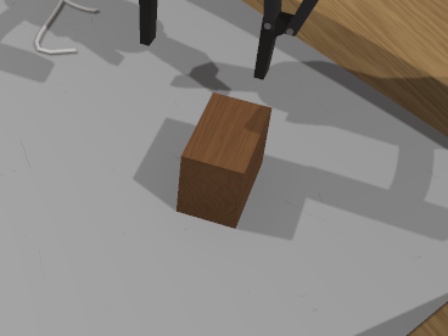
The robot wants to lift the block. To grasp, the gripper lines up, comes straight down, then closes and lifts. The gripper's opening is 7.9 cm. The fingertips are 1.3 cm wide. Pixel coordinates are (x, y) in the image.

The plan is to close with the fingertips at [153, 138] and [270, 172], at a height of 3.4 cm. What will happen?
It's held firmly, and lifts cleanly.
